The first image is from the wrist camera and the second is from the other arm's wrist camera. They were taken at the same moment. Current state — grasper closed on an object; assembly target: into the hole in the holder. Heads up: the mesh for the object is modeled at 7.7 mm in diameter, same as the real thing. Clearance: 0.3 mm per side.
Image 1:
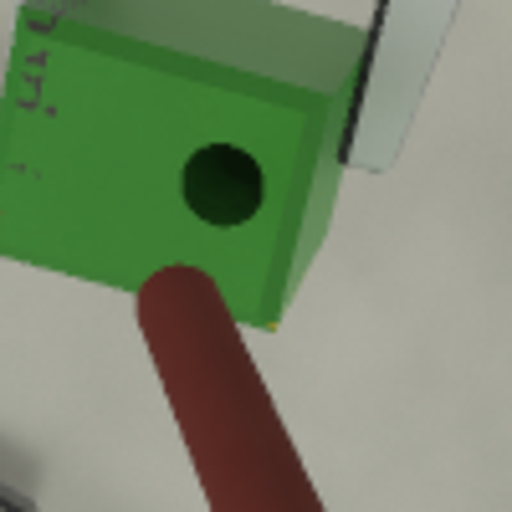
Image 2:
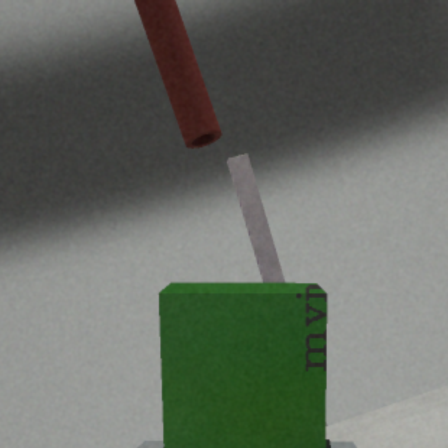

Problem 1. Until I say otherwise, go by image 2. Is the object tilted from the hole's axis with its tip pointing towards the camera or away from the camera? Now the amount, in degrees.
towards, 6°
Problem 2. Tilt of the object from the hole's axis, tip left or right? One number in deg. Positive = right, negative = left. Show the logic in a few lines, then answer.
Tip at [203, 139]
20 mm back along its center line: [168, 40]
If it were straight, that would be at [201, 31]
The difference has a component of 33.4 px left
At about 5.17 px/mm, that's 33.4 / 5.17 = 6.5 mm
Its rear end leans asin(6.5 / 20) = 19° that way, so its tip points right
Answer: +19
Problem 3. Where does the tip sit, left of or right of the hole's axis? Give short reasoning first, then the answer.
Tip at [203, 139], hole at [210, 284]
Gap along the axis ≈ 28.5 mm
Pushed straight in, it lands at [206, 284]
Its miss has a component of 4.0 px left
Scale that way ≈ 4.93 px/mm
Offset = 4.0 / 4.93 = 0.8 mm
Answer: left
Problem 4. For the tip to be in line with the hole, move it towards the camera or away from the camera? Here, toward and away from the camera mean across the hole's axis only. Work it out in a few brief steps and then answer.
Image 2: tip at [203, 139], hole at [210, 284]
Image 1: tip at [178, 306], hole at [222, 185]
Let g be the gap along the axis, d the offset away from image 2's camera, and s the offset to the right in image 2
s ≈ -0.8 mm
In image 2 it looks 28.3 mm out along the axis: 1.0 g - 0.03 d = 28.3
In image 1 it looks 10.6 mm out along the axis: 0.24 g + 0.82 d + 0.52 s = 10.6
Solving: g = 28.5 mm, d = 5.1 mm
Answer: towards
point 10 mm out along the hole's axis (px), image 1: [207, 204]
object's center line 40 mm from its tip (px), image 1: [264, 504]
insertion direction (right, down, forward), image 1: [0.00, -0.36, 0.93]
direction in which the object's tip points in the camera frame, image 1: [-0.31, -0.48, 0.82]
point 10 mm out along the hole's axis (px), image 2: [209, 232]
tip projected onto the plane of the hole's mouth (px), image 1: [226, 239]
